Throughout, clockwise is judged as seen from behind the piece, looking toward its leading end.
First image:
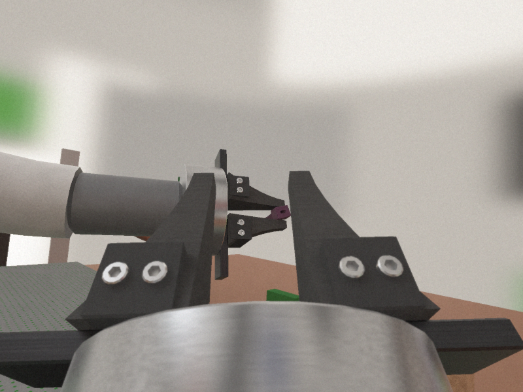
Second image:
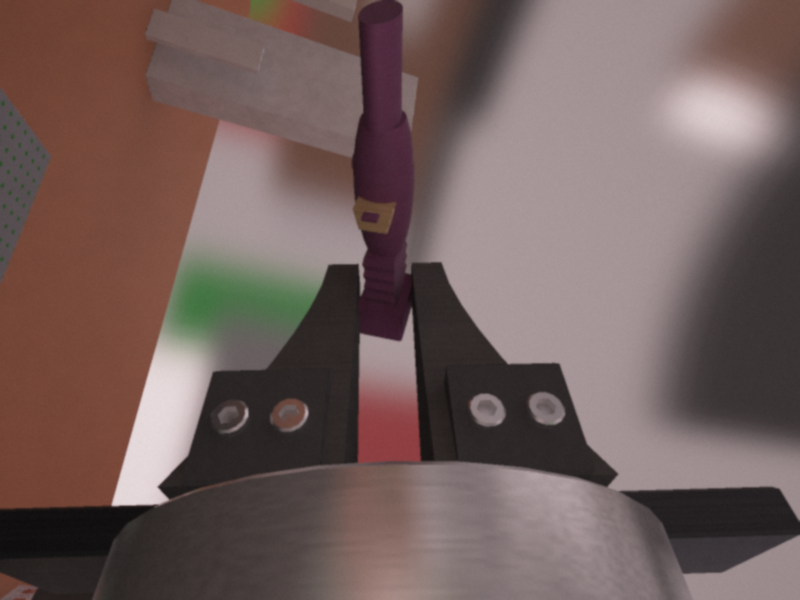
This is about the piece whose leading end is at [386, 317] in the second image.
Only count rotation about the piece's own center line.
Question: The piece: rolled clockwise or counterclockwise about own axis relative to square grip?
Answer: Clockwise
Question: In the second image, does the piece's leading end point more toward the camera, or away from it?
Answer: Away
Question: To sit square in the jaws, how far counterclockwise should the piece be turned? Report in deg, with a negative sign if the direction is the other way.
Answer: 16
